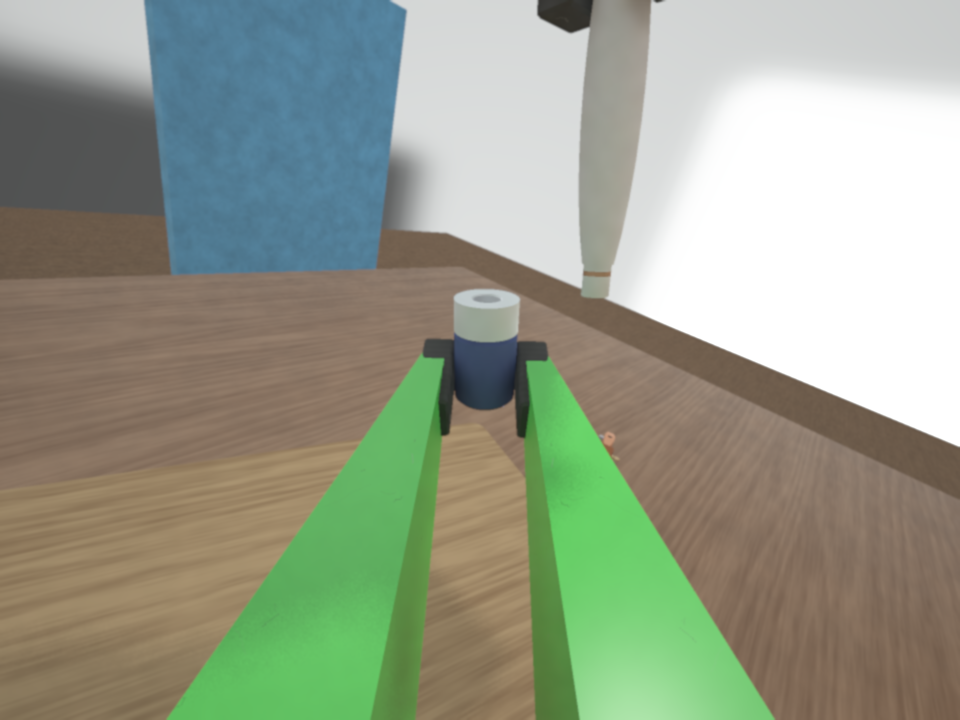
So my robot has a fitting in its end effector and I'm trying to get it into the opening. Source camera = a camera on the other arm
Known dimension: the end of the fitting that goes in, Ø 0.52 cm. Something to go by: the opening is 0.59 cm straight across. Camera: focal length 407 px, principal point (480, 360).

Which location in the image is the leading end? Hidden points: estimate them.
(594, 296)

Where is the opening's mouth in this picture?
(486, 298)

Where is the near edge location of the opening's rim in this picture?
(484, 302)

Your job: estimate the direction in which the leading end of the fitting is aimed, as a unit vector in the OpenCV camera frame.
[-0.01, 0.96, 0.29]

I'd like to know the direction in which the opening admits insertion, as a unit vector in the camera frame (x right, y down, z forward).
[-0.02, 0.90, 0.43]

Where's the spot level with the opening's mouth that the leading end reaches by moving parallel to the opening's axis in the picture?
(592, 308)

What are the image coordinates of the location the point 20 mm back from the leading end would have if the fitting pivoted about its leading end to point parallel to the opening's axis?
(610, 184)

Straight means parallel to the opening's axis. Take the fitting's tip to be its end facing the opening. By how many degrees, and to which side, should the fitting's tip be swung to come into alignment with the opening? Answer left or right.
2 degrees, left

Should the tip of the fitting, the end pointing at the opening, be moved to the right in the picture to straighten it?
No

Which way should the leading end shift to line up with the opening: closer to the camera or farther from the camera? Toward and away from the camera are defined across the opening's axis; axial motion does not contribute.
Farther

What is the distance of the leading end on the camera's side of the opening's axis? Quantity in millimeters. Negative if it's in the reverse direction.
3

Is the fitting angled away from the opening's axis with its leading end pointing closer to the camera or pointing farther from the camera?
Closer

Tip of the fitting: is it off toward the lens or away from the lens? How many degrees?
Toward the lens, 8°

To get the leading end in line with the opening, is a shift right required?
No

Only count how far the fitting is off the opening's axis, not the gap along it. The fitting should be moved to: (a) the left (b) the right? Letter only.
a
